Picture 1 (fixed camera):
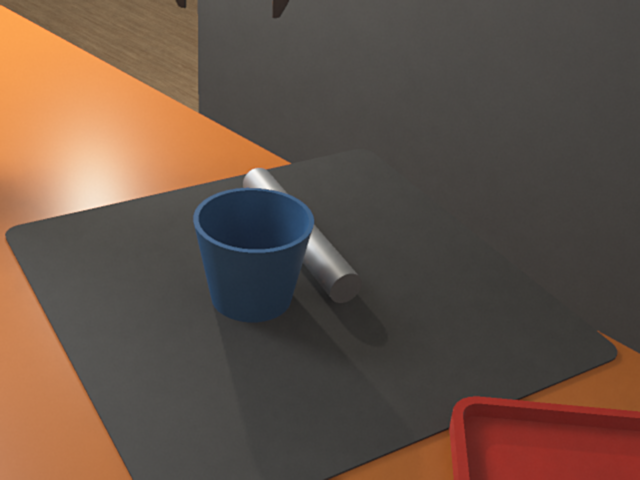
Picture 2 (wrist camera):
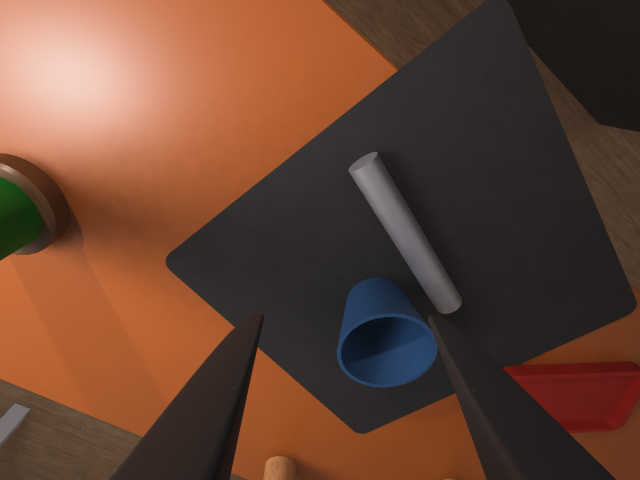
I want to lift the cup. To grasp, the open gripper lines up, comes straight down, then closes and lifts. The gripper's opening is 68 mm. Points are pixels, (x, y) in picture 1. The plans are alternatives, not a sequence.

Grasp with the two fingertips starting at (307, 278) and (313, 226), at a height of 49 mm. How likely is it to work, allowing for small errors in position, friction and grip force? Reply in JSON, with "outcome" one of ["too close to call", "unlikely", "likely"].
{"outcome": "unlikely"}

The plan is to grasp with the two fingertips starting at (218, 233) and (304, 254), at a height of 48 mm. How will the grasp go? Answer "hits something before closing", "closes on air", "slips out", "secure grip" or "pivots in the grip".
hits something before closing

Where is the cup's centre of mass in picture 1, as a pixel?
(252, 262)
